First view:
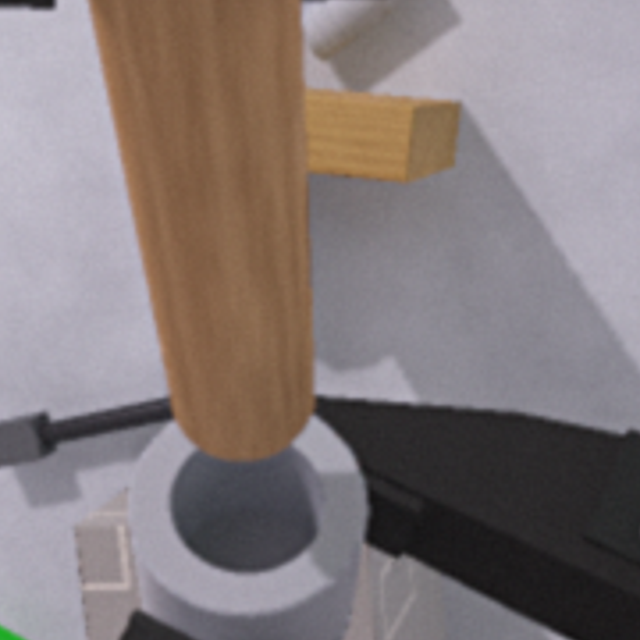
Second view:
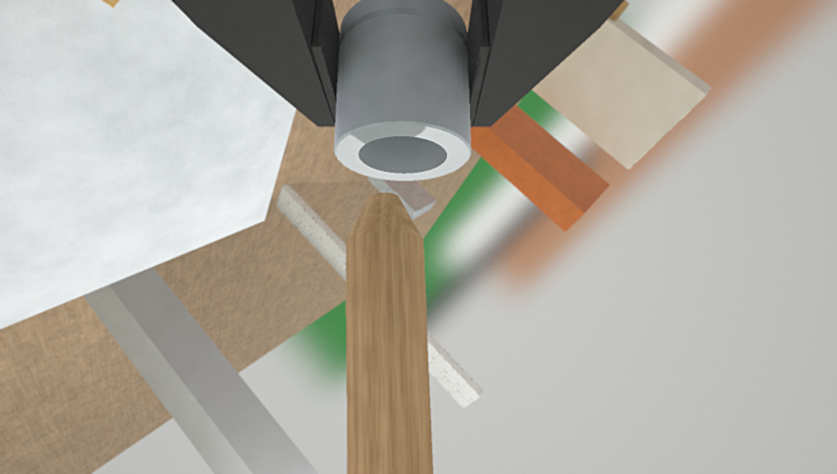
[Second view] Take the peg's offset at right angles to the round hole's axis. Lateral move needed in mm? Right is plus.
4 mm
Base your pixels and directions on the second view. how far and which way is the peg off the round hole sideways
4 mm left
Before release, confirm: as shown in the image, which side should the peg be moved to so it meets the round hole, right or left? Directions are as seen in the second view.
Right
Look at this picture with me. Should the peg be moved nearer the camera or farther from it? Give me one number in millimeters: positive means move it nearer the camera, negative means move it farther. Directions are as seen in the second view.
+2 mm
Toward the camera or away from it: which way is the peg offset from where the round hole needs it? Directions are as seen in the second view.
Away
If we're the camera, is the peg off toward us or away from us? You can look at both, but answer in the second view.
away from us
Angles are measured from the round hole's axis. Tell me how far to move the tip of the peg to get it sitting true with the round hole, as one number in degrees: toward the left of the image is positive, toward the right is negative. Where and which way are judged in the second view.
-2°
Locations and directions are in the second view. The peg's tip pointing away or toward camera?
toward
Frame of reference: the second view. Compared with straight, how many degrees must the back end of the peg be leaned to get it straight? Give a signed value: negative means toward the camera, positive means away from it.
-2°
